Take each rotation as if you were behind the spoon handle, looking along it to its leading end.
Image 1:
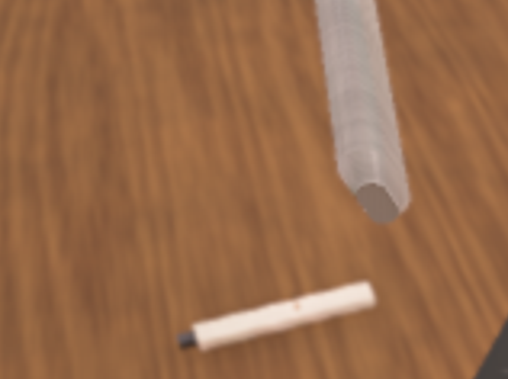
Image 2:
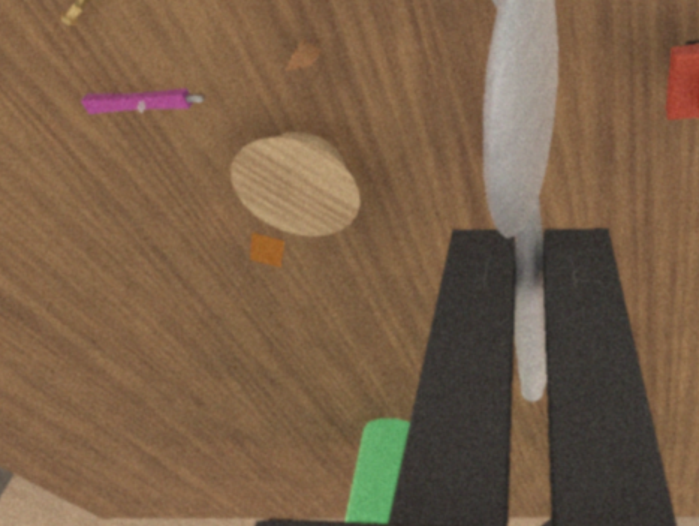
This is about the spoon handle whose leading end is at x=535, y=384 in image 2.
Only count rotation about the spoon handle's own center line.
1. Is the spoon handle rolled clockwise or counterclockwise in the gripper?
clockwise

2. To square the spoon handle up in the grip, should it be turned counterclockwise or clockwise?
counterclockwise
